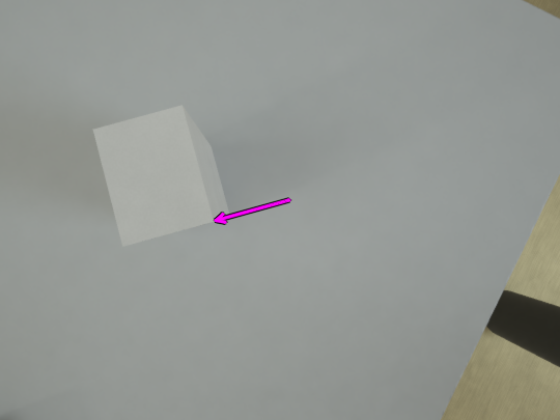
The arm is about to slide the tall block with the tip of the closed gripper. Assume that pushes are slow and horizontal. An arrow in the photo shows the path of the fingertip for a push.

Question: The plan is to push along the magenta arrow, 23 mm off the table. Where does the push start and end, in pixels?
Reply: From [288, 200] to [216, 220]

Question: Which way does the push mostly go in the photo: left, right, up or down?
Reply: left

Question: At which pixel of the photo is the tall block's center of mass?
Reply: [178, 183]

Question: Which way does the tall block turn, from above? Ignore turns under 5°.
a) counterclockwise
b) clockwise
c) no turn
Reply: b
